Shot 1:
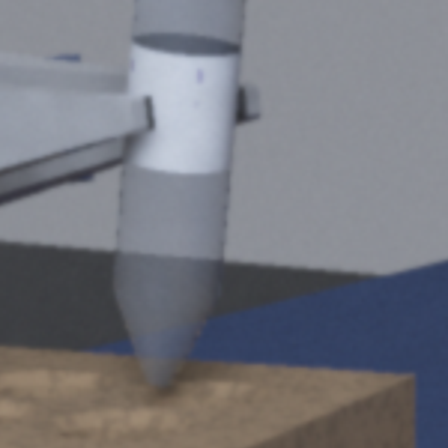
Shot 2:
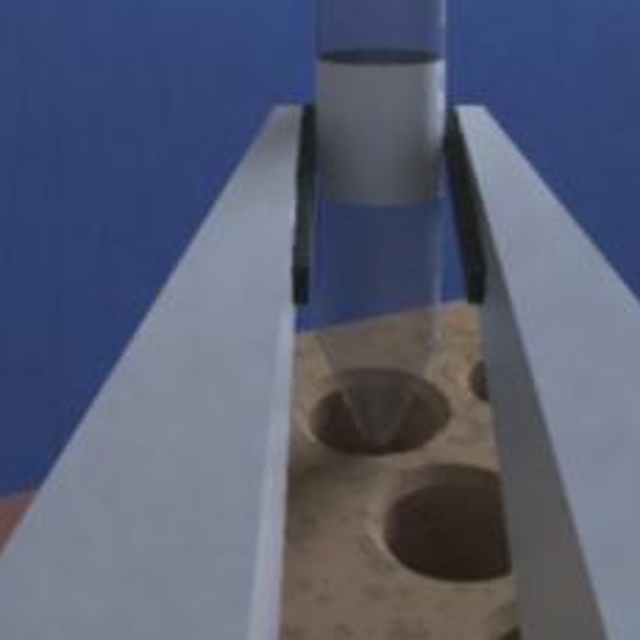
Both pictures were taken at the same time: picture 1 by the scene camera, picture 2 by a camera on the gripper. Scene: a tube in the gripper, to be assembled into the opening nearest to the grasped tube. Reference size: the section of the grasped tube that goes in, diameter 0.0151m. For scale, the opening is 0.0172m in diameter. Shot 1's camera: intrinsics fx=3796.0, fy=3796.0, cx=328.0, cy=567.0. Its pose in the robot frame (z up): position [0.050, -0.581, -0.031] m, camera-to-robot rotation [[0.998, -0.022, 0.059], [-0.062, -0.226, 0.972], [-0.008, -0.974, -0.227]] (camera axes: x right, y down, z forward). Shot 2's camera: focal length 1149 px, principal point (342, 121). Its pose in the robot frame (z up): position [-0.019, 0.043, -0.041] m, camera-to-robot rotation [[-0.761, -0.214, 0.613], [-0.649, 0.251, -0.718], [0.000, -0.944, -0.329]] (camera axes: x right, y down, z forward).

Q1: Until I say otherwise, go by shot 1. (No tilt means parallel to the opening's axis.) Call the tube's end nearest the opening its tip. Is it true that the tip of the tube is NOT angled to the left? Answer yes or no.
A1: no

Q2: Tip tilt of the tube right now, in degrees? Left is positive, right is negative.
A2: +6°

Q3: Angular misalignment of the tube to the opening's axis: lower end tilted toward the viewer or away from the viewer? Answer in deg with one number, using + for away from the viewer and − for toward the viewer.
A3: +6

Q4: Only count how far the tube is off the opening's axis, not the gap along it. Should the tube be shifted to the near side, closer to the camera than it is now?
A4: Yes

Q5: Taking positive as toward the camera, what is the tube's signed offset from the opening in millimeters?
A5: -5.4 mm

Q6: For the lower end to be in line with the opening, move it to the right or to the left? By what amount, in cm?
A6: right, 0.53 cm

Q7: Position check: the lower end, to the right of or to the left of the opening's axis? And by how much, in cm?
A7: left, 0.53 cm
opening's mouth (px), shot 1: (197, 394)
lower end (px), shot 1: (159, 382)
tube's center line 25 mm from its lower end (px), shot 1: (173, 209)
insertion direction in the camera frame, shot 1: [0.01, 0.97, 0.23]
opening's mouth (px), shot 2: (373, 408)
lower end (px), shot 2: (377, 437)
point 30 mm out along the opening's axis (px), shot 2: (375, 199)
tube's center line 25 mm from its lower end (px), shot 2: (378, 246)
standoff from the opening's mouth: 0.09 cm
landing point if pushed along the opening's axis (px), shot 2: (377, 442)
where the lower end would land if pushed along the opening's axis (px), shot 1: (159, 388)
